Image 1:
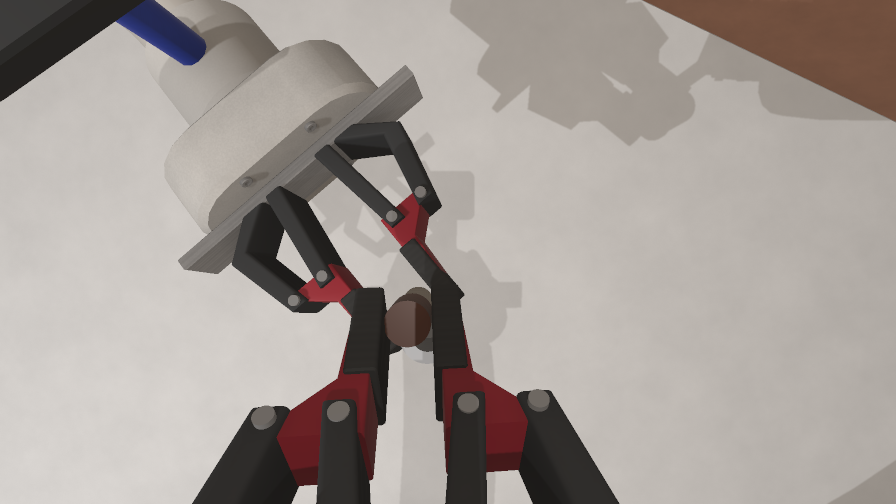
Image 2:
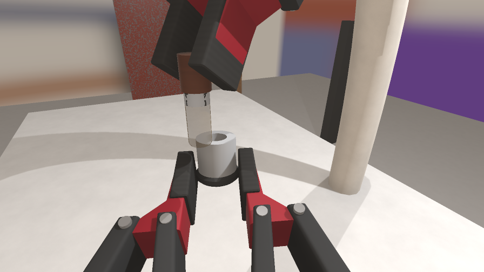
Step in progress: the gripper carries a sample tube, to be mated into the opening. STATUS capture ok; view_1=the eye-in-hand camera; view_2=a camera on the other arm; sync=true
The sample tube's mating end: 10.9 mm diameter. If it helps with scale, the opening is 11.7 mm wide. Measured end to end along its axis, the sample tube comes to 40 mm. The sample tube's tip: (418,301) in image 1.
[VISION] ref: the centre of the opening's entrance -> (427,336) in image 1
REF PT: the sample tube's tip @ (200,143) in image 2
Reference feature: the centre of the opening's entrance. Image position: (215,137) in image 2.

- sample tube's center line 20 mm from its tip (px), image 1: (413,310)
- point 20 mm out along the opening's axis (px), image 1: (427,354)
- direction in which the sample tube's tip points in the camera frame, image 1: [-0.01, -0.06, 1.00]
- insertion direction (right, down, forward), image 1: [-0.07, -0.11, 0.99]
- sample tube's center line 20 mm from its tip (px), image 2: (197,102)
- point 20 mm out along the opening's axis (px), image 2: (213,99)
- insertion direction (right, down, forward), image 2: [0.00, 0.93, 0.36]
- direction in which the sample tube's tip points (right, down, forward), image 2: [-0.02, 0.90, 0.43]
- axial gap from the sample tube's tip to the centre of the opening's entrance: 2.2 mm
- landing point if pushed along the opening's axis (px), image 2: (201,147)
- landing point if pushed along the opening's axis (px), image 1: (418,299)
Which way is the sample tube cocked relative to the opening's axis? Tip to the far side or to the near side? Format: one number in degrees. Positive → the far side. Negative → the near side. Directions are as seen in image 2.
5
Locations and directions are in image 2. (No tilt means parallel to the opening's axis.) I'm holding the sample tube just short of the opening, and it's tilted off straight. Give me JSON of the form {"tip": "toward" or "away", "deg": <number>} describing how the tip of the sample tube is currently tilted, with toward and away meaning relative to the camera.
{"tip": "away", "deg": 5}
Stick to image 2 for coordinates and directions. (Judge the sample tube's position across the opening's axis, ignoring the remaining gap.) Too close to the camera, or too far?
Too close.
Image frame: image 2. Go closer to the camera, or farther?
Farther.
